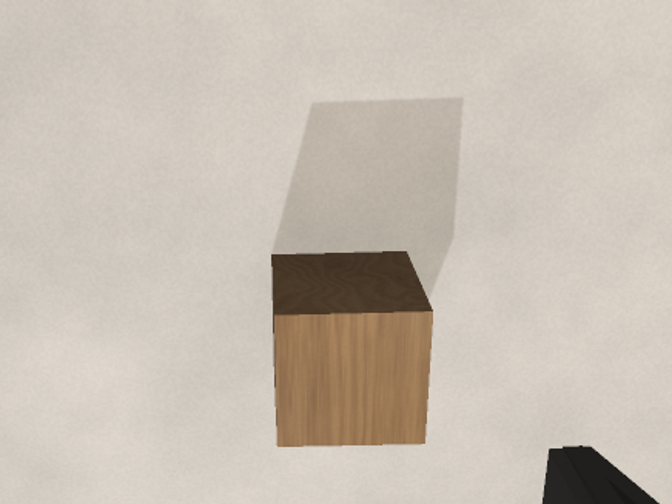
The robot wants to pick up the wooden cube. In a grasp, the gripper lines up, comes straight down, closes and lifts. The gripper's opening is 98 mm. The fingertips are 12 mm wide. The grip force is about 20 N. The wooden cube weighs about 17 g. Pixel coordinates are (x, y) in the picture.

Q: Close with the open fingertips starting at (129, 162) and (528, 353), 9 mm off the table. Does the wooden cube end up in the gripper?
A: No
